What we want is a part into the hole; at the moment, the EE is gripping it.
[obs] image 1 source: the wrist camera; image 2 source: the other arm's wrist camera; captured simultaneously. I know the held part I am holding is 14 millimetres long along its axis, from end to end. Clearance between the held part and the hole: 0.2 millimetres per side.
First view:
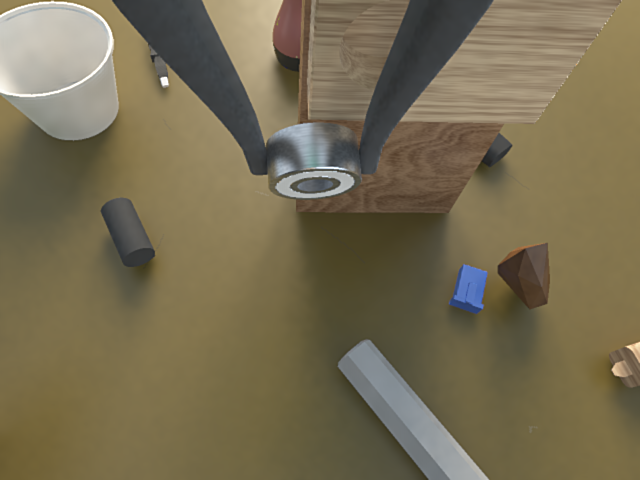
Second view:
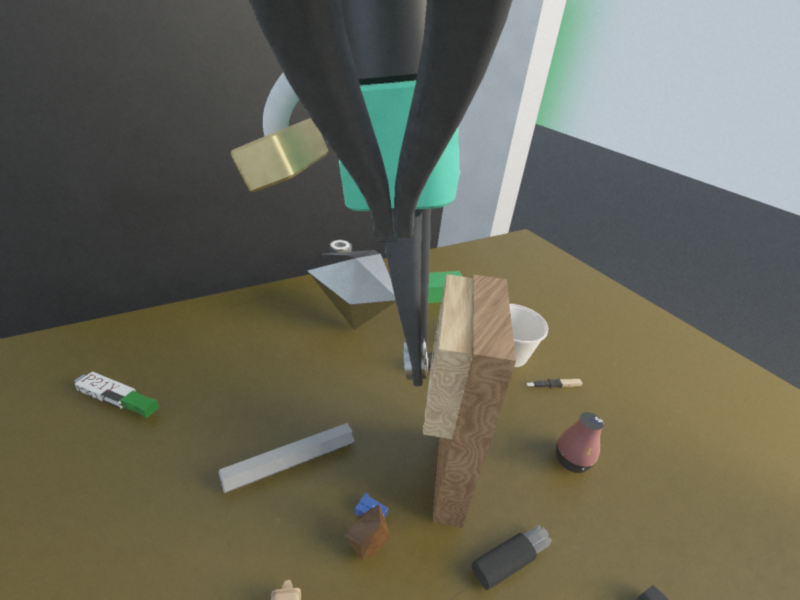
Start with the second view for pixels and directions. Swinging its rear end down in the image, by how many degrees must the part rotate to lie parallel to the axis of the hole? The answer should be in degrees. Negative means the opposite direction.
-13
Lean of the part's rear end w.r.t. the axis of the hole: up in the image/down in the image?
Down
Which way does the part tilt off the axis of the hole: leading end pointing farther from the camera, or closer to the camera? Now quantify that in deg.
6° closer
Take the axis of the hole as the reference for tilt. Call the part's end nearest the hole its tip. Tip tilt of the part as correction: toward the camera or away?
As correction, the tip should be tilted 6° away from the camera.
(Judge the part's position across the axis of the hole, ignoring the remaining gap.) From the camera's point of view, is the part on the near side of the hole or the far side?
The far side.
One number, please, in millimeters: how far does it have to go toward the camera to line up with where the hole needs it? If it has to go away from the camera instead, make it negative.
+37 mm
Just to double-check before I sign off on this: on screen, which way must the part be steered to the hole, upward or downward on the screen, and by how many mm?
Upward, 13 mm
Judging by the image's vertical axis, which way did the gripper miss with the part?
Down
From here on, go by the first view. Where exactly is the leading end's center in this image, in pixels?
(311, 144)
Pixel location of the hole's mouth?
(396, 49)
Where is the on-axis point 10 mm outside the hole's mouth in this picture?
(400, 78)
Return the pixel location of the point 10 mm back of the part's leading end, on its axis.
(314, 173)
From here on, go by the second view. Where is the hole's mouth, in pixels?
(435, 340)
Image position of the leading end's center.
(425, 358)
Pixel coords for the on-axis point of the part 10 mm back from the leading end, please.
(411, 359)
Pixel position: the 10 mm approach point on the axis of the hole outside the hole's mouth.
(419, 338)
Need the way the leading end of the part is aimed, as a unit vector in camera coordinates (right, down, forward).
[0.99, -0.08, -0.14]
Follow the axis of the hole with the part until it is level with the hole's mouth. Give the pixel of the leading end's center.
(431, 359)
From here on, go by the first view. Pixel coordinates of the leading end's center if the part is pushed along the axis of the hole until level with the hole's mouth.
(311, 133)
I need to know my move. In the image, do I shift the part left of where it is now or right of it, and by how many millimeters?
Right of it, 26 mm
